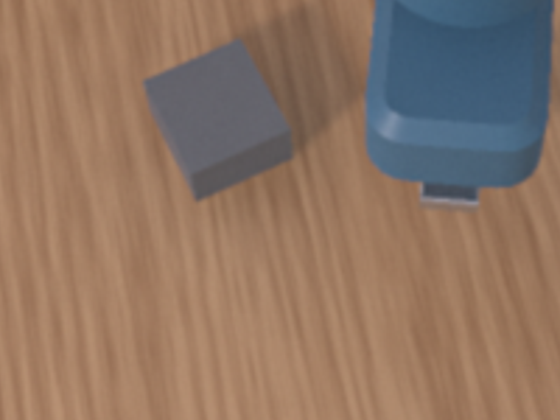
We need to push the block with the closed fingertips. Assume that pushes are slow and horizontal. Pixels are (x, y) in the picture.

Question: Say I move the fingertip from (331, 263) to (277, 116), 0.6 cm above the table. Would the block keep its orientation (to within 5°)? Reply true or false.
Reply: false
